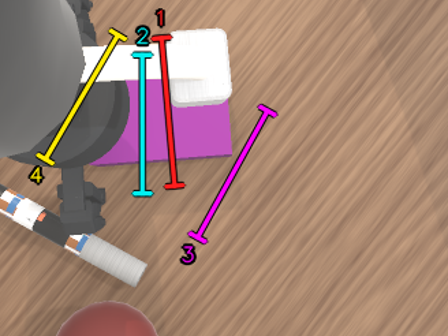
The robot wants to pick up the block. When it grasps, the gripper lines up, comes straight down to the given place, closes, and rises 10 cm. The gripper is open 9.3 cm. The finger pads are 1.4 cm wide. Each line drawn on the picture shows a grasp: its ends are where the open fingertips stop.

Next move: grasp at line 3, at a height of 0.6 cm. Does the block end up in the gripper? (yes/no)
no
